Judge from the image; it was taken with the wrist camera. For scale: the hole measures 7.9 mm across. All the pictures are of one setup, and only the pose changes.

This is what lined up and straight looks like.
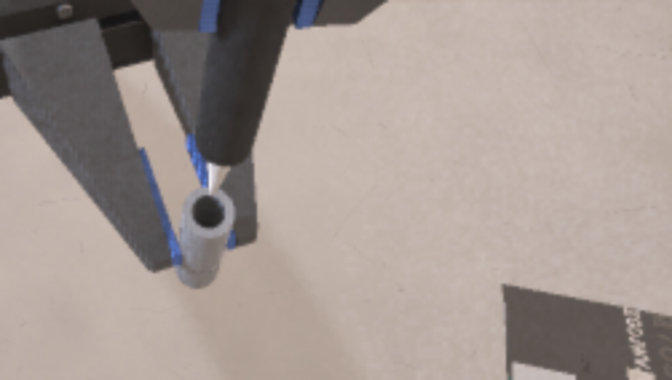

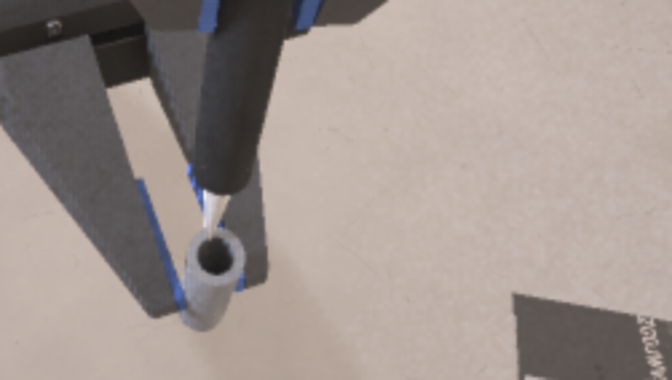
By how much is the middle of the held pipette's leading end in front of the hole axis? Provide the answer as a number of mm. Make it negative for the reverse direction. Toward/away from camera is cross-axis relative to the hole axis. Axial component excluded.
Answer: -3.5

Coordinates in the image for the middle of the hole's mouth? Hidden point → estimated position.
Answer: (215, 255)

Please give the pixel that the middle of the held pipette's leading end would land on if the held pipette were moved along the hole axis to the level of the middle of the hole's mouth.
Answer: (209, 236)

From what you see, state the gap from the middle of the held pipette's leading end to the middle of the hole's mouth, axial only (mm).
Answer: 0.2
